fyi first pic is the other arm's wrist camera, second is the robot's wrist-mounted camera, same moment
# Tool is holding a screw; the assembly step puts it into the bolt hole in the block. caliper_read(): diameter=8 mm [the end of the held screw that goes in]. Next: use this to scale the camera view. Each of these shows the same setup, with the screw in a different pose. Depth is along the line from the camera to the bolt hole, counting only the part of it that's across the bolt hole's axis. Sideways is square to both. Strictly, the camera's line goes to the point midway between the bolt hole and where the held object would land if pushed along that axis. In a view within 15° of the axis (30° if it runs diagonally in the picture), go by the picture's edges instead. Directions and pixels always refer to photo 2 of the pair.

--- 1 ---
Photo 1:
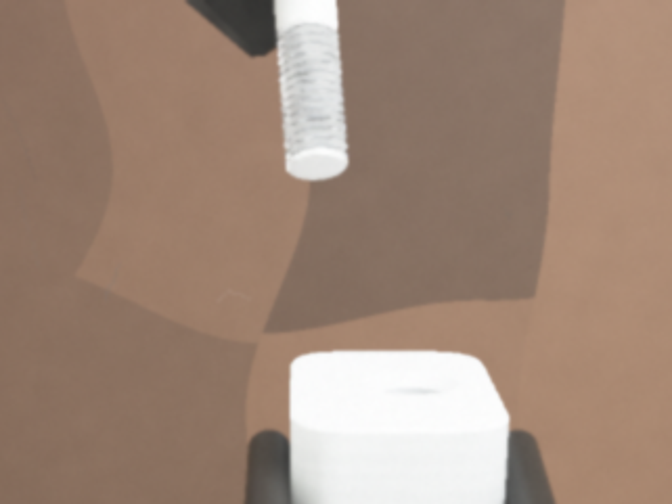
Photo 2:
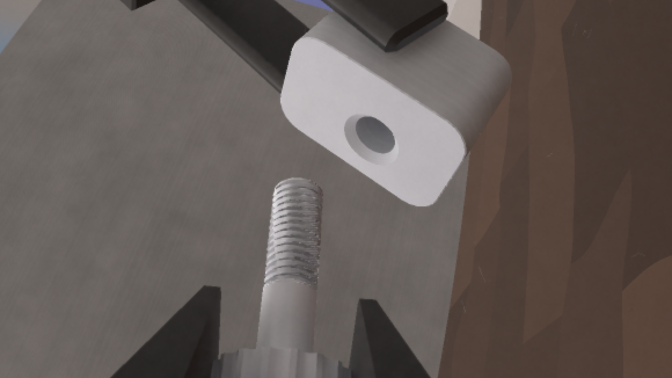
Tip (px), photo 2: (298, 192)
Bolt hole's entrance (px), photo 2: (370, 140)
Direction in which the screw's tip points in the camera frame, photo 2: [0.10, -0.74, 0.66]

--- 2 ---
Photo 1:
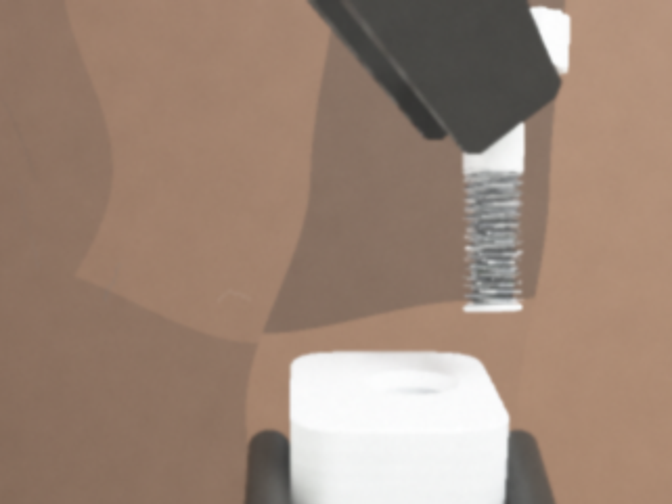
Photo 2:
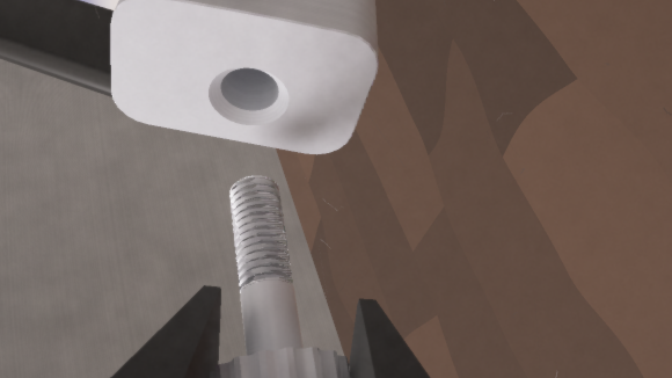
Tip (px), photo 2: (254, 189)
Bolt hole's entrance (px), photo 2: (248, 97)
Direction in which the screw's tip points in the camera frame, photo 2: [-0.11, -0.76, 0.65]
